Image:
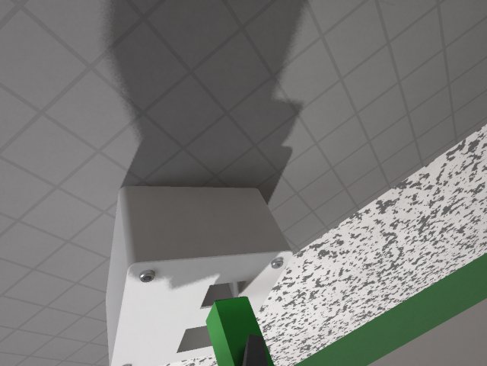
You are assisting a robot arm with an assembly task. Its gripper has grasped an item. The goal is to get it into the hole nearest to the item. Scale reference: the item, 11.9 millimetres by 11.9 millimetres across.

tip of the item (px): (225, 306)
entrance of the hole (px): (223, 294)
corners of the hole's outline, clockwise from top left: (210, 285), (246, 281), (235, 303), (201, 308)
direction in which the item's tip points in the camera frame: [-0.33, -0.65, 0.68]
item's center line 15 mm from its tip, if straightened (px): (240, 350)

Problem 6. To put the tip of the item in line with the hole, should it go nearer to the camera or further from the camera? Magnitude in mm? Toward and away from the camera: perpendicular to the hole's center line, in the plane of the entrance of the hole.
further, 0.3 mm

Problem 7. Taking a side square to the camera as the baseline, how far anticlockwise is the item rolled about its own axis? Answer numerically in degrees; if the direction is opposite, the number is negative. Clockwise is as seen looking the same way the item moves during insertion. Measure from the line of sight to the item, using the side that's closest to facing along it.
-25.5
